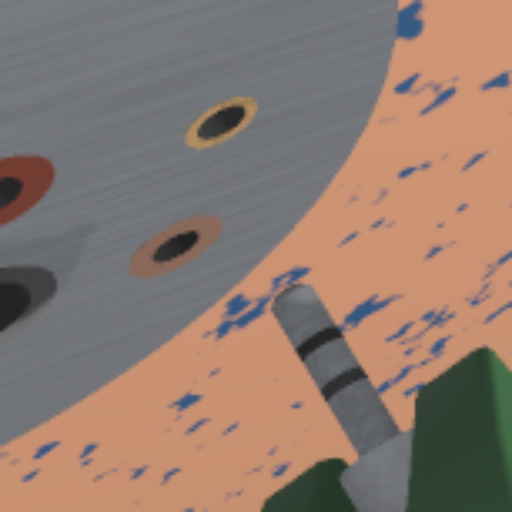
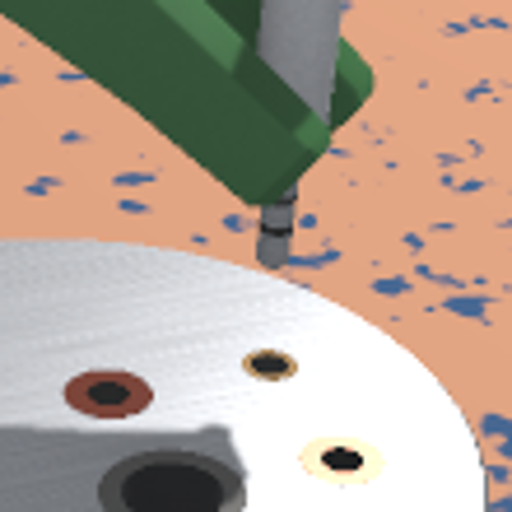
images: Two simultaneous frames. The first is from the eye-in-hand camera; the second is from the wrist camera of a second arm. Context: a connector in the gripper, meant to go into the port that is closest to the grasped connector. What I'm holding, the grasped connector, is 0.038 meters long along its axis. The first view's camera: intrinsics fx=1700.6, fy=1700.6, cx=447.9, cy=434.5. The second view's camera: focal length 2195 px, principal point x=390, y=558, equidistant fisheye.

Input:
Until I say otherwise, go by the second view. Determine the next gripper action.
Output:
Shift the connector 0.7 mm to the right and 2.2 mm further from the camera. Then push it straight in.
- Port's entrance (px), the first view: x=221, y=122
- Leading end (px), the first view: x=288, y=292
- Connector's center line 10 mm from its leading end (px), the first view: x=357, y=406
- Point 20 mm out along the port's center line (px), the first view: x=355, y=344
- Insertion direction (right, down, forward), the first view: [-0.51, -0.84, 0.21]
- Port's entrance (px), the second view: x=269, y=365
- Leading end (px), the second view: x=271, y=263
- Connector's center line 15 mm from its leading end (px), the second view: x=287, y=134
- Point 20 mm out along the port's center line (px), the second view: x=284, y=201
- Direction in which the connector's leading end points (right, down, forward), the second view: [-0.13, 0.78, 0.61]
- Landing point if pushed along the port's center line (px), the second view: x=261, y=376
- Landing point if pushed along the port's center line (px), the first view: x=197, y=141

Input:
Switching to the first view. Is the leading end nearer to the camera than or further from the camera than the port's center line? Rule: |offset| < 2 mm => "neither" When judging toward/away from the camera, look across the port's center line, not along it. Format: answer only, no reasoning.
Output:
neither
